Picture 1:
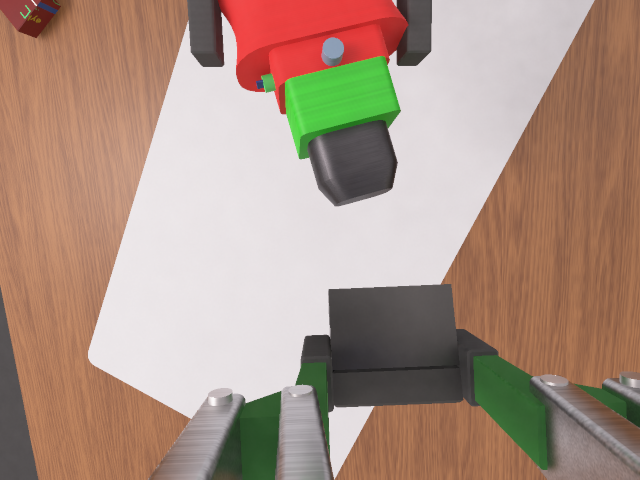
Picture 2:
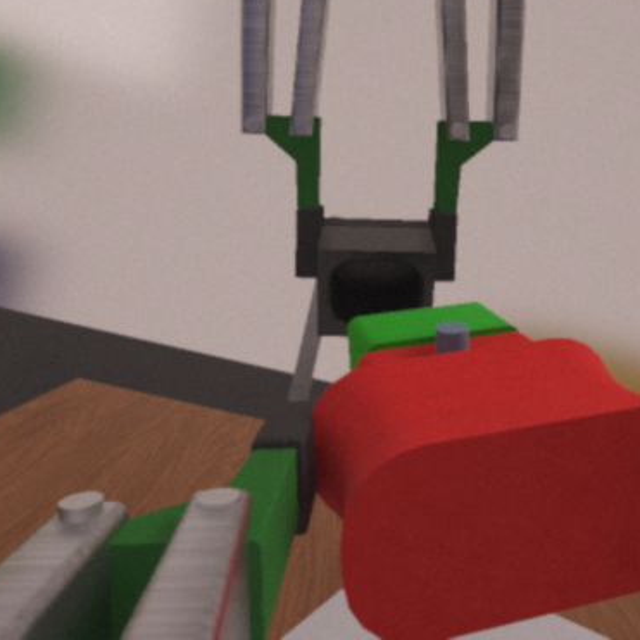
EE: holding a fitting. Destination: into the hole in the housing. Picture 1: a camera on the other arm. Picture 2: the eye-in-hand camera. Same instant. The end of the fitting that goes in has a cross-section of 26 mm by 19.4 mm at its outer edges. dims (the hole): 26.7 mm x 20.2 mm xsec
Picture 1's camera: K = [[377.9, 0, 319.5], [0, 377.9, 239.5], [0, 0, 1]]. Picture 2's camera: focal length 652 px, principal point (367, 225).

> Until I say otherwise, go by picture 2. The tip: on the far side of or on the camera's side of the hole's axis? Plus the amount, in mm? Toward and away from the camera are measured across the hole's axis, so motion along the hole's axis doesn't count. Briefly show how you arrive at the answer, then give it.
Picture 2: tip at (394, 339), hole at (375, 295)
Picture 1: tip at (363, 197), hole at (382, 289)
Let g be the gap along the axis, d the offset away from picture 2's camera, and s the offset to the right in picture 2
s ≈ 4.5 mm
In picture 2 it looks 11.1 mm out along the axis: 0.41 g + 0.91 d - 0.03 s = 11.1
In picture 1 it looks 29.9 mm out along the axis: 1.0 g - 0.04 d + 0.01 s = 29.9
Solving: g = 29.8 mm, d = -1.1 mm
So: camera's side, 1.1 mm
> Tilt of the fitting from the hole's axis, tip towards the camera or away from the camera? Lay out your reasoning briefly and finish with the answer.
Tip at (394, 339)
50 mm back along its center line: (471, 433)
If it were straight, that would be at (404, 474)
The difference has a component of 30.9 px towards the camera
At about 4.74 px/mm, that's 30.9 / 4.74 = 6.5 mm
Its tail end leans asin(6.5 / 50) = 7° that way, so its tip points away from the camera
So: away
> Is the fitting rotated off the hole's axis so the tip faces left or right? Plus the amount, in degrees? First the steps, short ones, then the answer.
Tip at (394, 339)
50 mm back along its center line: (471, 433)
If it were straight, that would be at (404, 474)
The difference has a component of 69.1 px right
At about 5.65 px/mm, that's 69.1 / 5.65 = 12.2 mm
Its tail end leans asin(12.2 / 50) = 14° that way, so its tip points left
So: left, 14°
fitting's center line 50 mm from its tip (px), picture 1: (320, 52)
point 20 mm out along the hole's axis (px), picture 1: (378, 227)
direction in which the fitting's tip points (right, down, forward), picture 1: [0.28, 0.96, -0.03]
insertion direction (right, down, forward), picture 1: [0.04, 0.98, -0.18]
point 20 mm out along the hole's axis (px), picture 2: (376, 326)
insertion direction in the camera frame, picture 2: [0.00, -0.31, 0.95]
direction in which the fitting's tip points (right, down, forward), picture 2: [-0.23, -0.16, 0.96]
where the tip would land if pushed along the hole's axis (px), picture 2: (390, 291)
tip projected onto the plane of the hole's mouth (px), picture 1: (369, 289)
